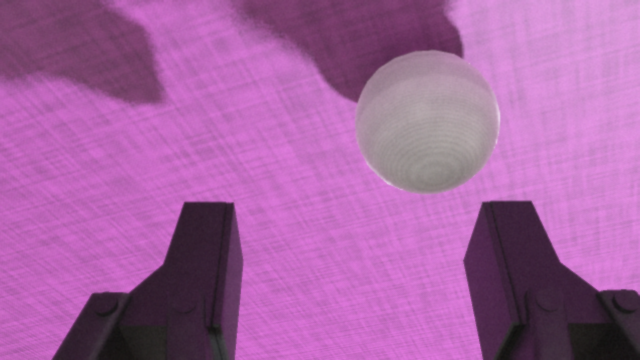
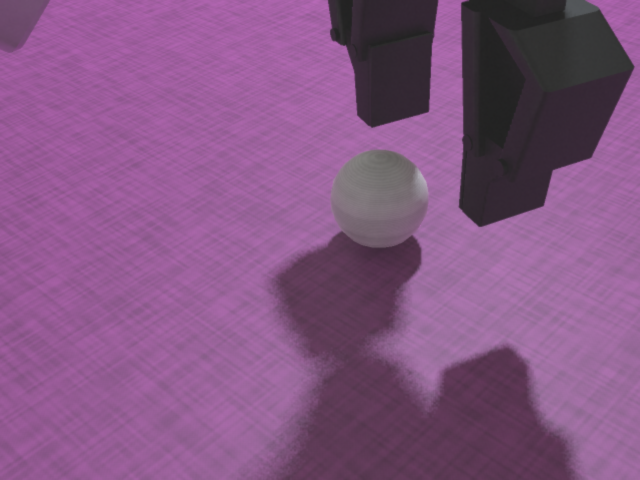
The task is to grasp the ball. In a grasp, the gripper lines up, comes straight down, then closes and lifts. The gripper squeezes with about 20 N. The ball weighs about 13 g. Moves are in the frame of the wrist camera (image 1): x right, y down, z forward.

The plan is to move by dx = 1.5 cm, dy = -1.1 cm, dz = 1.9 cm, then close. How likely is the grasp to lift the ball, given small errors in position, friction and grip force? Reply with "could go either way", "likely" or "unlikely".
could go either way
